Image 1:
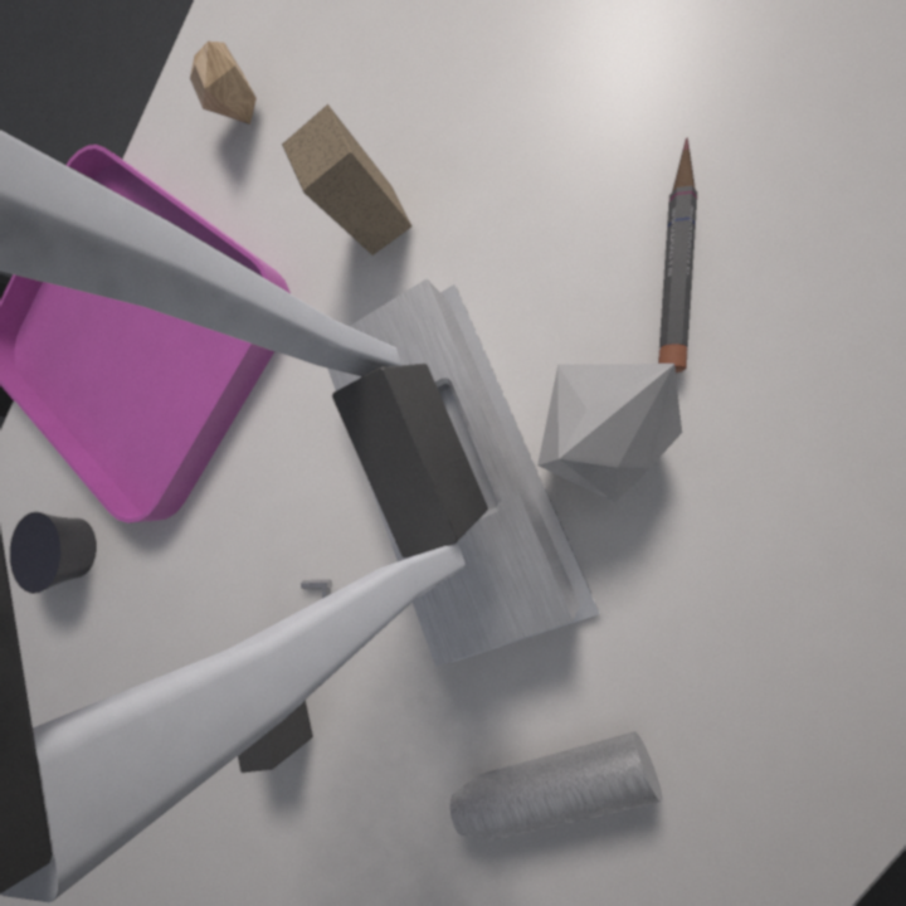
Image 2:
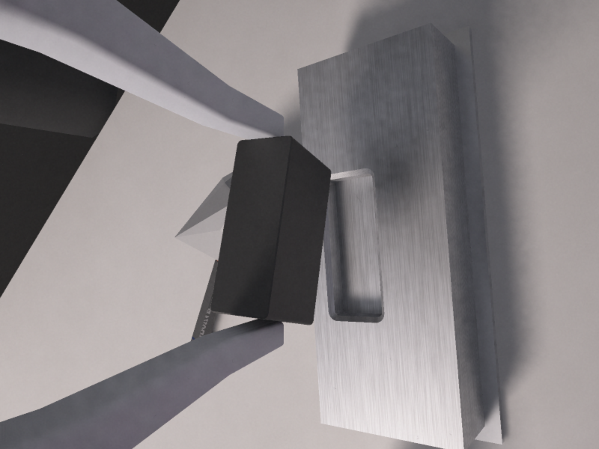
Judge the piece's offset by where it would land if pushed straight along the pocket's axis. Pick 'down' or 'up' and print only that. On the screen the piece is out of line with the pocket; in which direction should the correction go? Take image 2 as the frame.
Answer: down

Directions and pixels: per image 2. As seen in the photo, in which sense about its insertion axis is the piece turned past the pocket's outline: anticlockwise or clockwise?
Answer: clockwise

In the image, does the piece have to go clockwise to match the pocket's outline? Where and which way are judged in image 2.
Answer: No.

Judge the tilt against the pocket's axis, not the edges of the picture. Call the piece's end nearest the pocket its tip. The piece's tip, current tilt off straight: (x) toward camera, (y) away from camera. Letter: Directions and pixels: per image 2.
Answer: y

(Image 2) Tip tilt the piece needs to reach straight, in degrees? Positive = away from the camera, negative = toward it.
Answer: -9.0°

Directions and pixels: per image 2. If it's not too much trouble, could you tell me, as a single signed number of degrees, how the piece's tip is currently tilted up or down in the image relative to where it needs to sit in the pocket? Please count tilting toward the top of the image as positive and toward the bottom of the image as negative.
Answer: -13.6°

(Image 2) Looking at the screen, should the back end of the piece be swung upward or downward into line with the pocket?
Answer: downward

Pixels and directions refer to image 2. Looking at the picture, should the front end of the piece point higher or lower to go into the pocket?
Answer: higher

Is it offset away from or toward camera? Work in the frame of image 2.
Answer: Away

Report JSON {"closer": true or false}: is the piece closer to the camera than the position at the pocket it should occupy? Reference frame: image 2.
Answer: {"closer": false}

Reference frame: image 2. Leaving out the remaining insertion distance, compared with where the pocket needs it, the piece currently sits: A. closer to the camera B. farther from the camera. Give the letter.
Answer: B
